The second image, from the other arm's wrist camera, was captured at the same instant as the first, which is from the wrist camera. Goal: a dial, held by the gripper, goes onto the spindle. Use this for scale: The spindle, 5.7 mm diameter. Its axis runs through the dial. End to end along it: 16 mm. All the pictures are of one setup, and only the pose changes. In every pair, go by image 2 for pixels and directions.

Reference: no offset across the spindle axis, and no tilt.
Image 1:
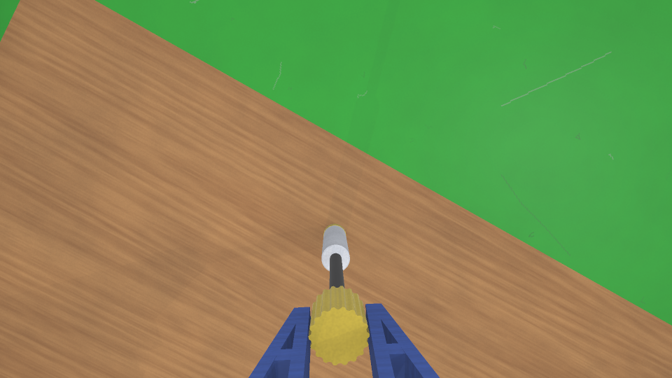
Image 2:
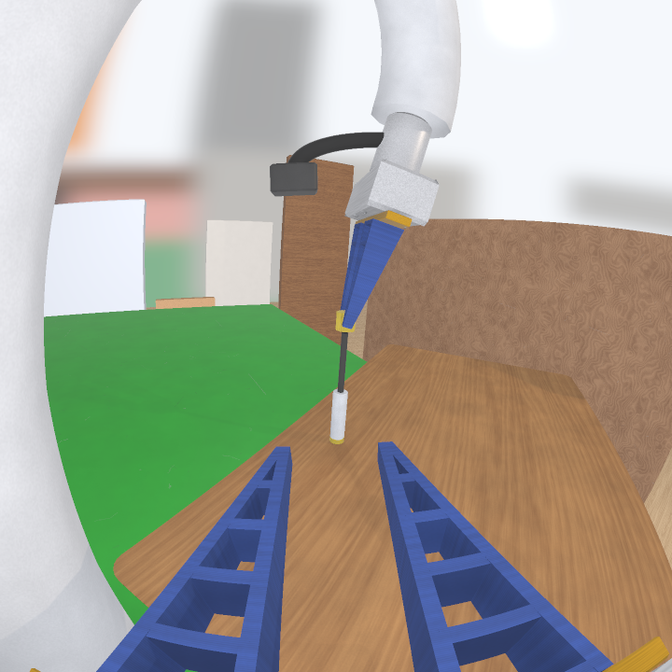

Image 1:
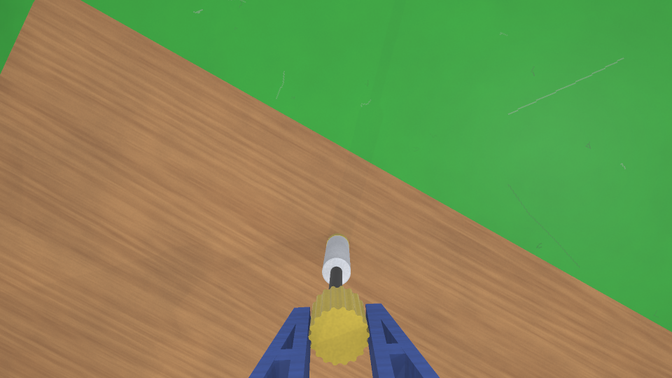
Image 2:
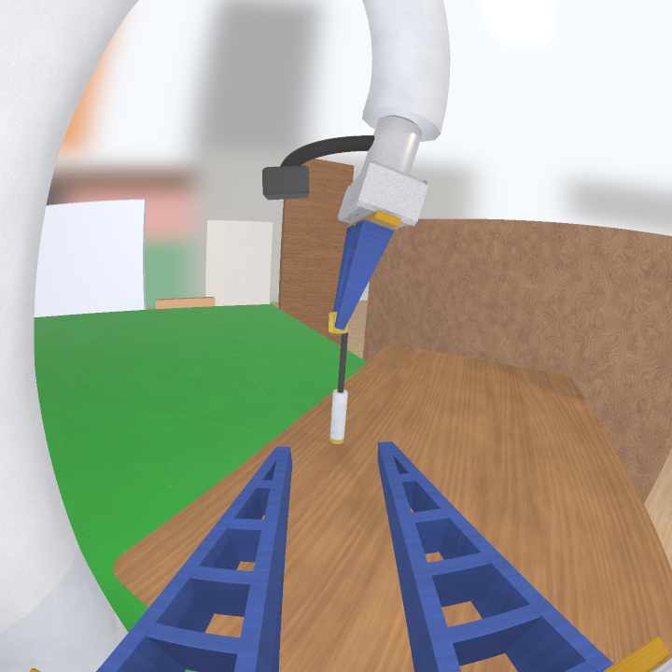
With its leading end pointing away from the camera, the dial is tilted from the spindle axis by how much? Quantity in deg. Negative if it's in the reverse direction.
-2
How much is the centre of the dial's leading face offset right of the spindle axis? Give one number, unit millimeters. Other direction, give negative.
-6.1
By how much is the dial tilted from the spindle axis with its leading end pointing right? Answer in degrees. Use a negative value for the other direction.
0
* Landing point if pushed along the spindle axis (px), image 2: (337, 332)

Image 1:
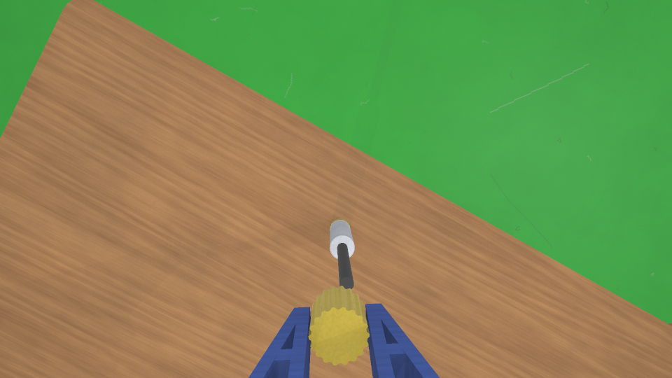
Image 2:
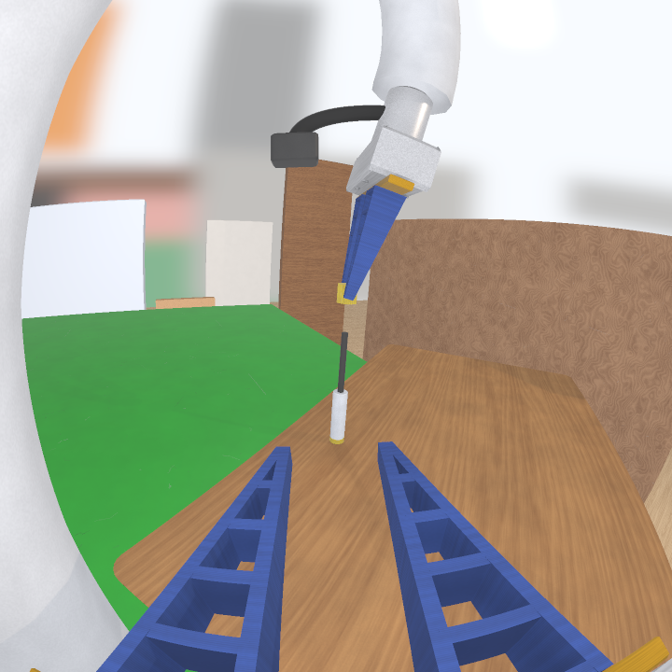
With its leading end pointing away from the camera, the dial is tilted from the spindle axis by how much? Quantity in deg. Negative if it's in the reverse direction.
0
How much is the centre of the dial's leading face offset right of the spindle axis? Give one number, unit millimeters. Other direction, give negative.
-0.5
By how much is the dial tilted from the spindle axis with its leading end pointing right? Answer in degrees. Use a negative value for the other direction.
0
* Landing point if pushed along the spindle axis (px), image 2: (344, 333)

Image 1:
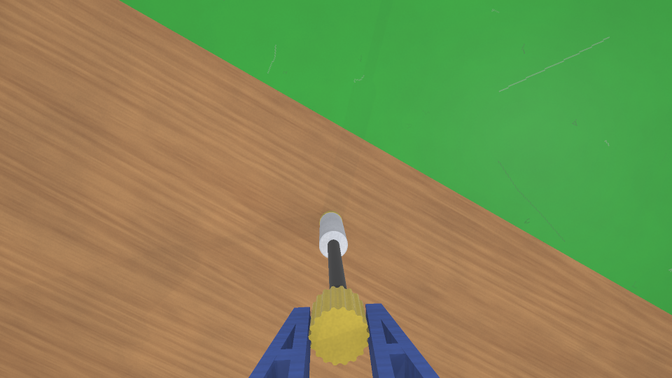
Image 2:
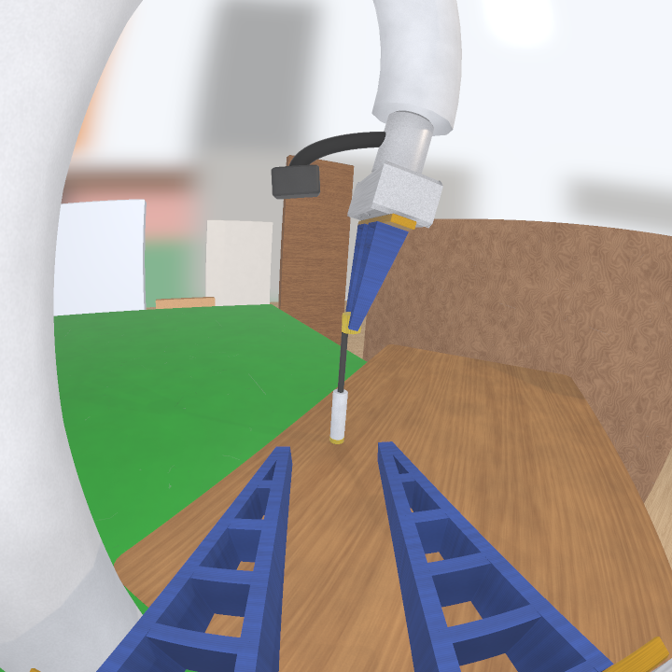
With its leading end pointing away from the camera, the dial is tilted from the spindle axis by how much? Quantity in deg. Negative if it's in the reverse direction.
2
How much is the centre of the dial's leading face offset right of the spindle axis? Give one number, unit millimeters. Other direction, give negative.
5.3
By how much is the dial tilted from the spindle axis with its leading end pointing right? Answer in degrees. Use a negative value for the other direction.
1
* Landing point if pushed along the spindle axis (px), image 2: (351, 333)

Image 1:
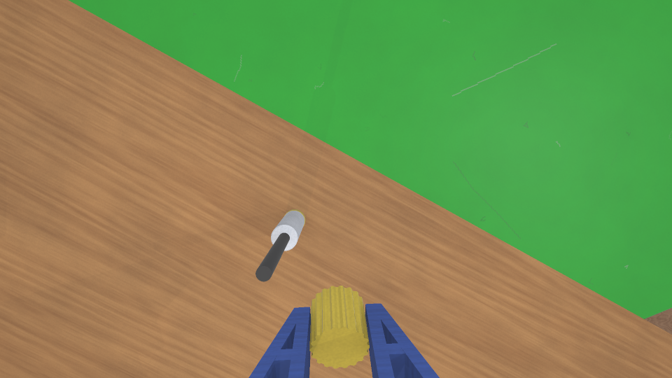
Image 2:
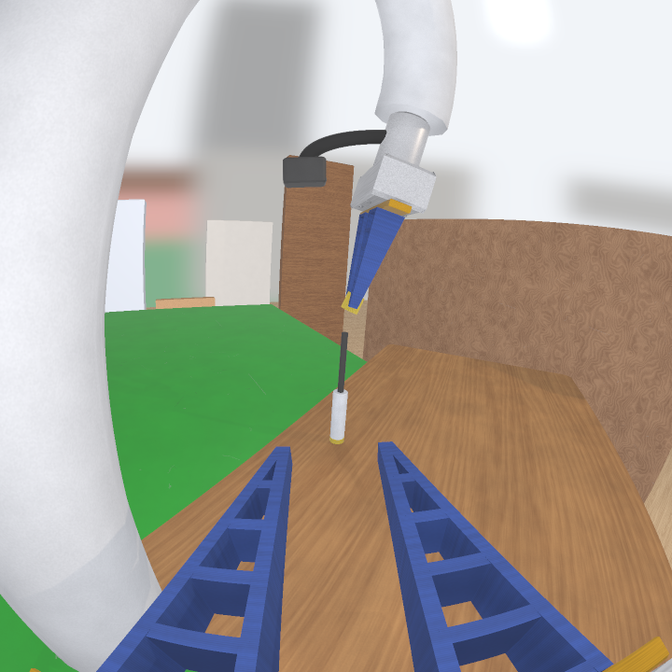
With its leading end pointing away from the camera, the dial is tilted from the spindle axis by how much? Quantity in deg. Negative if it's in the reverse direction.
-5
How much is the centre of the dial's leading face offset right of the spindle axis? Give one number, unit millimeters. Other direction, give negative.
2.2
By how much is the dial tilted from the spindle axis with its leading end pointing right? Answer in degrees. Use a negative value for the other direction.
-21
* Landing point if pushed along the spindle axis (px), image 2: (347, 326)
